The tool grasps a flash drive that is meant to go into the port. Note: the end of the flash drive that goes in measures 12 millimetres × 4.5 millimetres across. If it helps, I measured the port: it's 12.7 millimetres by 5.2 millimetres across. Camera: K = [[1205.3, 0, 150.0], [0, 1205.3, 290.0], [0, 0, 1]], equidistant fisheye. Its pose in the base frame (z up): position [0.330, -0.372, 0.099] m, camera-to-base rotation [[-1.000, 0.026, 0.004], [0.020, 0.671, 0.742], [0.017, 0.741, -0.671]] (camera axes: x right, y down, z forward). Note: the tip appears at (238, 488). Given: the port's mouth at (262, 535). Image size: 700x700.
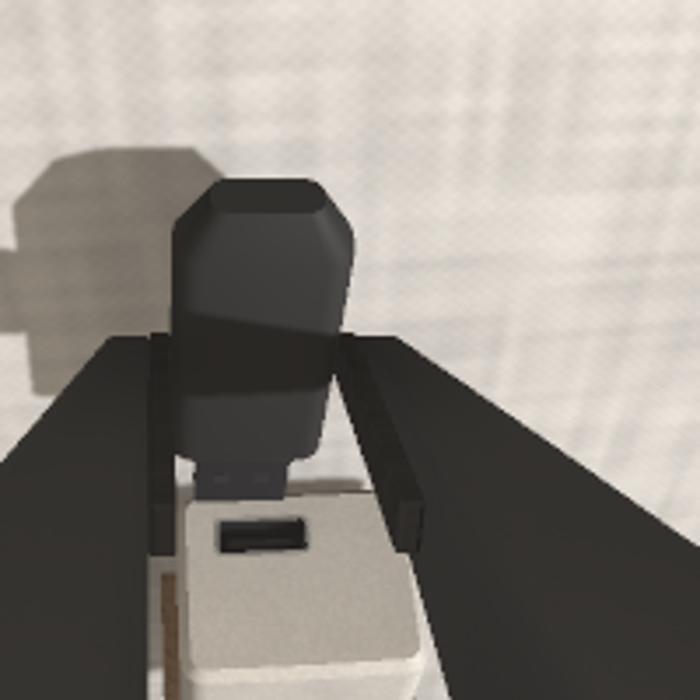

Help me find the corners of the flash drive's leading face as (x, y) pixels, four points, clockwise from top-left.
(193, 474), (282, 473), (284, 501), (193, 502)

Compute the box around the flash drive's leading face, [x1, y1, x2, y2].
[193, 473, 284, 502]

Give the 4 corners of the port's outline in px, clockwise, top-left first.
(217, 522), (304, 518), (307, 549), (219, 553)

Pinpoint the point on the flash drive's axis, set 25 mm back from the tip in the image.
(250, 371)

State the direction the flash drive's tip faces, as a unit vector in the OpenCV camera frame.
[0.00, 0.67, 0.74]

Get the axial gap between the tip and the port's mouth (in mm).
15 mm

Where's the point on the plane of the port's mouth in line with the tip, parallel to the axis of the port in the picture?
(235, 545)

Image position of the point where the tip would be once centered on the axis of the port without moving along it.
(267, 477)

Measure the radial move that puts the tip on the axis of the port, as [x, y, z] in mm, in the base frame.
[-4.0, -0.1, -1.5]

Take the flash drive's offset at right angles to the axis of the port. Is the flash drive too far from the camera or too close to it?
Too close to the camera, by 2 mm.

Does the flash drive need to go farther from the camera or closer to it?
Farther from the camera, by 2 mm.

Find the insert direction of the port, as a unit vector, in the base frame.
[-0.01, 1.00, 0.00]

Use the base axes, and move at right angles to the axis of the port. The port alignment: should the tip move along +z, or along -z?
-z

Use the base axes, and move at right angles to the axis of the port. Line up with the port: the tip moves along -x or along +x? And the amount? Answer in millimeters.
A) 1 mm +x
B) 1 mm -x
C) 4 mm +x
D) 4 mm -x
D

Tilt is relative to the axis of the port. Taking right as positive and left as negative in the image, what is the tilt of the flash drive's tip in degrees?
-1.9°

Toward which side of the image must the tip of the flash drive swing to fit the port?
Right

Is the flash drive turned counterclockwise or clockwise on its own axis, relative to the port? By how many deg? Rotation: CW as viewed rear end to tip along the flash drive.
clockwise, 0.9 deg
